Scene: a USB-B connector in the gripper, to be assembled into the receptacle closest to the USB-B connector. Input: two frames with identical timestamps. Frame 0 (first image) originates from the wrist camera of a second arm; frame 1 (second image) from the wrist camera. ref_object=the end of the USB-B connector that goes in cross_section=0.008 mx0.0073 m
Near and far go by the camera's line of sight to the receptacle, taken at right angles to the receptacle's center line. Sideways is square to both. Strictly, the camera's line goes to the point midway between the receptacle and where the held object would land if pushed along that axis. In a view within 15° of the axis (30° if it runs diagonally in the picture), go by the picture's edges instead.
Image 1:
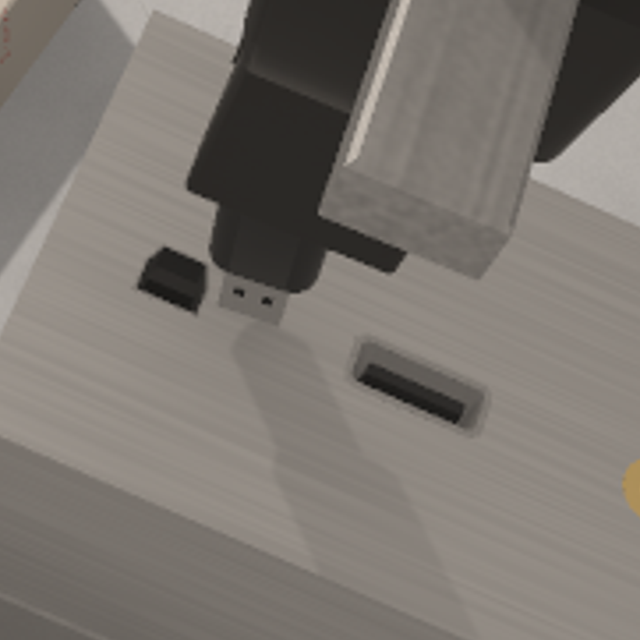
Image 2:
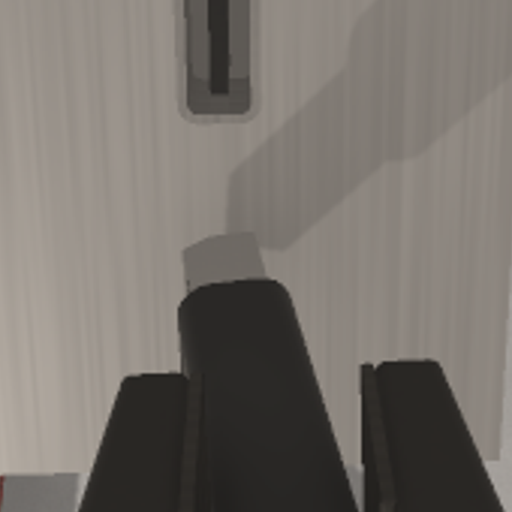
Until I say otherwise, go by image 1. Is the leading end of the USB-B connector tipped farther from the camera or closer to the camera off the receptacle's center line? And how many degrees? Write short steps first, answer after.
If it were straight, the USB-B connector would be seen about 36° from end-on
It's seen about 27° from end-on
Its tail end leans 36 - 27 = 9° closer to the camera, so its leading end points farther from the camera
Final answer: 9° farther
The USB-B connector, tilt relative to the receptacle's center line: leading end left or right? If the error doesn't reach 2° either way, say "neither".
Right
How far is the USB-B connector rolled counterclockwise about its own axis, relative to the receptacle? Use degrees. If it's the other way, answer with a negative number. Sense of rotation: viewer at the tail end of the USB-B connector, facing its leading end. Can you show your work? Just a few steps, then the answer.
Across its leading end, its midline runs from [226, 281] to [287, 302]
Matched to the receptacle, that would run from [226, 280] to [287, 303]
So it's rolled about 2° counterclockwise
Final answer: 2
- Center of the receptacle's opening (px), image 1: [175, 278]
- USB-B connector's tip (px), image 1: [256, 292]
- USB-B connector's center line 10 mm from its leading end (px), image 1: [266, 254]
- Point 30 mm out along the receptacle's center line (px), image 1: [242, 136]
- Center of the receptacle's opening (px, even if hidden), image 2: [224, 334]
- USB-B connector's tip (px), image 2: [219, 267]
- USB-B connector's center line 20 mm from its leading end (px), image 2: [248, 390]
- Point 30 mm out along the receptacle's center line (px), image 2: [218, 505]
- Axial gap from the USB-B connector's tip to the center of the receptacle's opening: 3.9 mm
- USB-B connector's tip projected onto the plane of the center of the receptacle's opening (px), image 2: [220, 250]
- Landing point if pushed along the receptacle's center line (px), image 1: [247, 308]
